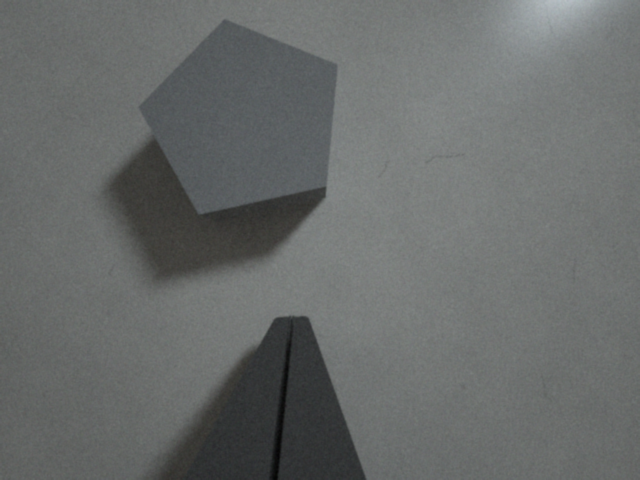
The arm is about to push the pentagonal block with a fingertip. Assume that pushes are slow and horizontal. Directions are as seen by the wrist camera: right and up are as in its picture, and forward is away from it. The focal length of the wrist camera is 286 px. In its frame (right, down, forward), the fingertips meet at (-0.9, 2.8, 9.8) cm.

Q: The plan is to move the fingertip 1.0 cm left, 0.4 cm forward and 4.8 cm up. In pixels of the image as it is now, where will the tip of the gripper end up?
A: (265, 182)

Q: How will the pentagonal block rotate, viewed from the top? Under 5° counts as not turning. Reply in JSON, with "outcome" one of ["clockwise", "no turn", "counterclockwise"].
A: {"outcome": "no turn"}

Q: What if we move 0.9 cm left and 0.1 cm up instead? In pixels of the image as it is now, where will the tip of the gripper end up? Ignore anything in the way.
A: (266, 316)

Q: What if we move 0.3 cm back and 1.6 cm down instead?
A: (291, 372)
